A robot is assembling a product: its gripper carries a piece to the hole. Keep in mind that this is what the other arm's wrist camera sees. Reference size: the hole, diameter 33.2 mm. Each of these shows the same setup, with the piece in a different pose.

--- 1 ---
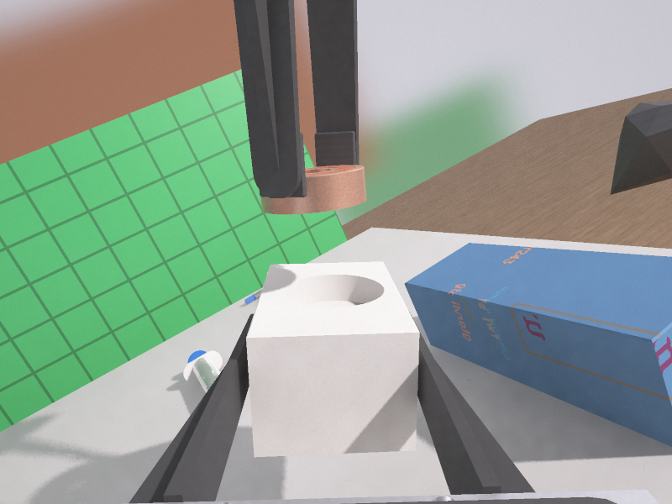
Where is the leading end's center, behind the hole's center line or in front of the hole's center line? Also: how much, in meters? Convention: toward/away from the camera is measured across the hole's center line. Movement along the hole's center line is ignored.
in front, 0.0022 m
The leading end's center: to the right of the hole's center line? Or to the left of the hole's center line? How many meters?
left, 0.0058 m
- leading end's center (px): [314, 204]

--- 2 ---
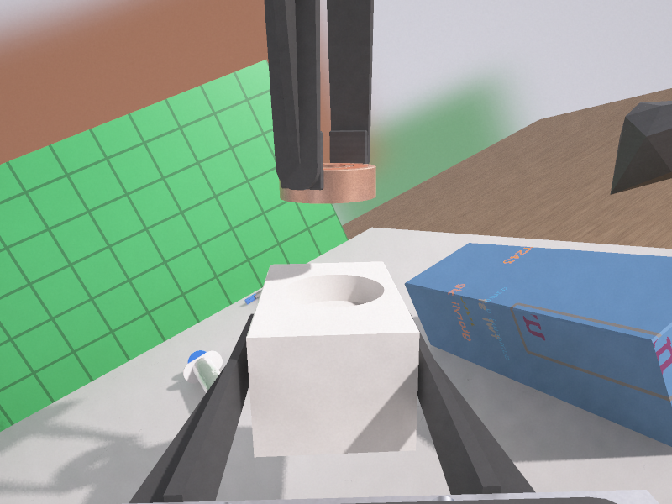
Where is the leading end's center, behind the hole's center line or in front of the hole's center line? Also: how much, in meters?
behind, 0.0117 m
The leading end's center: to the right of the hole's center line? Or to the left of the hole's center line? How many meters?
left, 0.0017 m
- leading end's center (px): [327, 196]

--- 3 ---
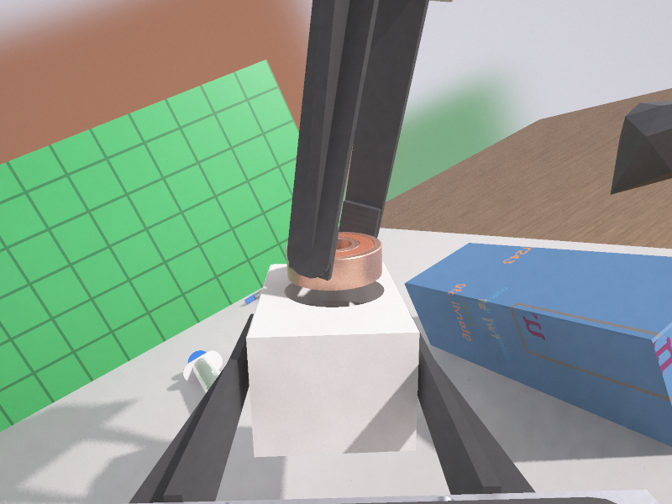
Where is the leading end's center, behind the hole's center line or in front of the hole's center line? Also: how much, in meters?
behind, 0.0070 m
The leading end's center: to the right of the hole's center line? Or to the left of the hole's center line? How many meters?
right, 0.0002 m
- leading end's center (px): [334, 272]

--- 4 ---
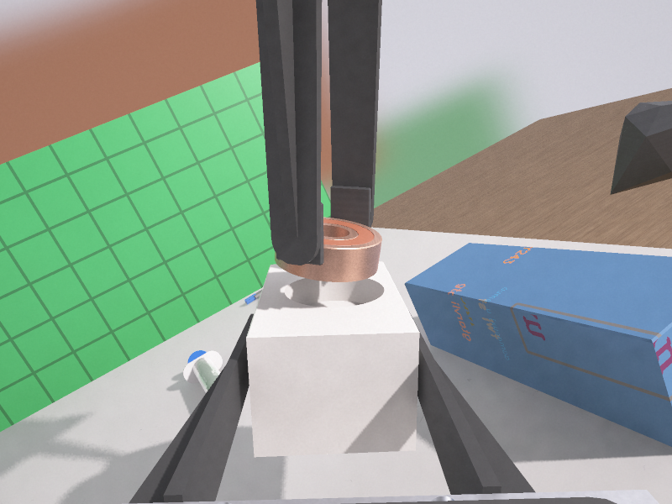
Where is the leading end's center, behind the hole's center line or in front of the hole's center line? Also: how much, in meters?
in front, 0.0055 m
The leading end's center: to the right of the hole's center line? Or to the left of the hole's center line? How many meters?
left, 0.0024 m
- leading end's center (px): [326, 261]

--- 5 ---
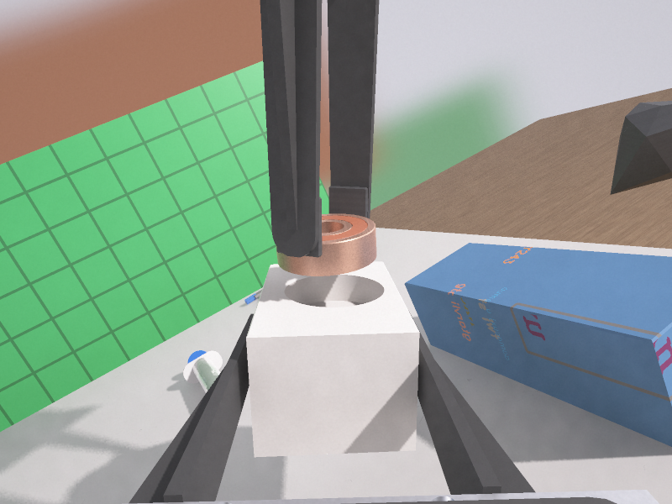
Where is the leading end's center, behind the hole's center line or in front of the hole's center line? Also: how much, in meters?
behind, 0.0013 m
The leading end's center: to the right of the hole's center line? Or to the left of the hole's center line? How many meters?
left, 0.0022 m
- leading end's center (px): [327, 256]

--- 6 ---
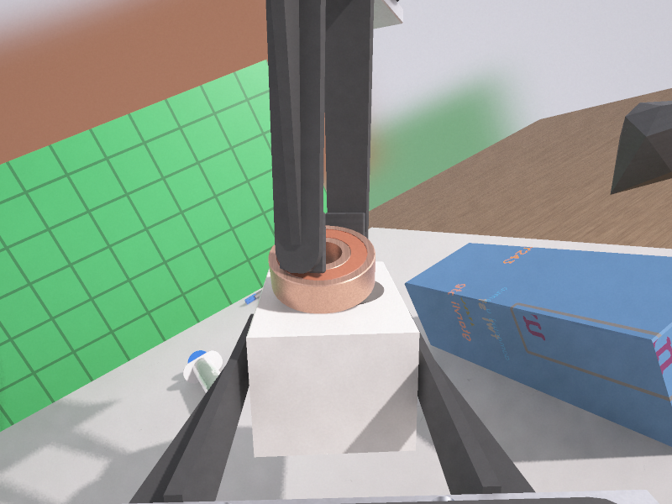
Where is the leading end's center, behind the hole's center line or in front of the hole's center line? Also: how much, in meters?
in front, 0.0065 m
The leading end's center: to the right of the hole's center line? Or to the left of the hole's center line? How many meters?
left, 0.0035 m
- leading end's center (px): [323, 279]
